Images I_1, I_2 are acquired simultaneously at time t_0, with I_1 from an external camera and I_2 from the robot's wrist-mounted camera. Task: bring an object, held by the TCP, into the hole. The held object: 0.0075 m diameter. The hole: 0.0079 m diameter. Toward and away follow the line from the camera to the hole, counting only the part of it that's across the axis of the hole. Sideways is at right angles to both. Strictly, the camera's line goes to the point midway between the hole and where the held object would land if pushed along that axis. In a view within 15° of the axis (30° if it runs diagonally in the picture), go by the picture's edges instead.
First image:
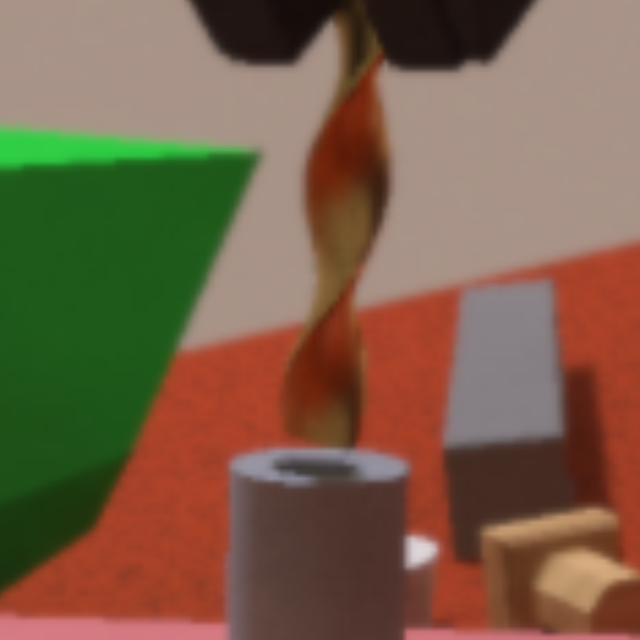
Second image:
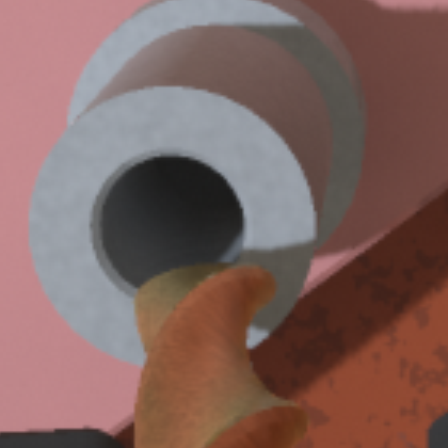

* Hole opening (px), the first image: [319, 465]
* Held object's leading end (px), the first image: [318, 438]
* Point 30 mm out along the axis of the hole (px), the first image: [326, 120]
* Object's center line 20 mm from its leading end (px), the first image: [343, 211]
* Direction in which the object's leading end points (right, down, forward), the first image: [-0.11, 0.98, 0.14]
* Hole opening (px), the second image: [171, 229]
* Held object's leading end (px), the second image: [205, 294]
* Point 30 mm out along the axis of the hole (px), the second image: [77, 420]
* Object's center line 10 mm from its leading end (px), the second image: [213, 360]
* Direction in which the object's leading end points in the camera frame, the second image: [-0.09, -0.11, 0.99]
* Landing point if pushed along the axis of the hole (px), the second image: [211, 278]
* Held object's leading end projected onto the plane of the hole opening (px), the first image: [317, 474]

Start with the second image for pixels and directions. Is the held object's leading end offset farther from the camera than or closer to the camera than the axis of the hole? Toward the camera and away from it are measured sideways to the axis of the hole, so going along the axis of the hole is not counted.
Farther

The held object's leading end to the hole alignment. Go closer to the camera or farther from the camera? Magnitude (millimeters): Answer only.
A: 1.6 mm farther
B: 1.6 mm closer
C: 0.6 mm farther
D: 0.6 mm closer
B

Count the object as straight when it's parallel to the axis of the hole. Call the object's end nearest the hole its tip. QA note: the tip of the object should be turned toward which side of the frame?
Right

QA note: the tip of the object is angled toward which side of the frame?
Left

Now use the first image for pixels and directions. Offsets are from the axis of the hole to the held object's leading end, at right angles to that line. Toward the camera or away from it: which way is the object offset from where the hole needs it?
Toward

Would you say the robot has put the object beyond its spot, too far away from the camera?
No
